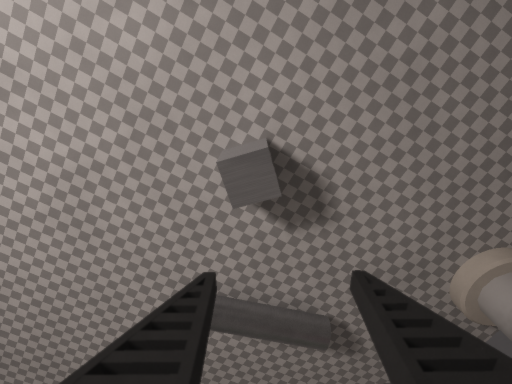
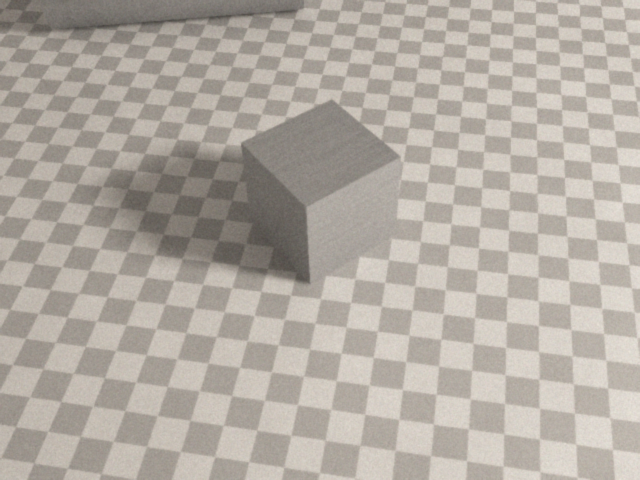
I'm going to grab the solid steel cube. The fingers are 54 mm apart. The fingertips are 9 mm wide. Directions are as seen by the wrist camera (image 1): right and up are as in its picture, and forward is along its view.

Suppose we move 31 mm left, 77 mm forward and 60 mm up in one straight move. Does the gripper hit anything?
No.
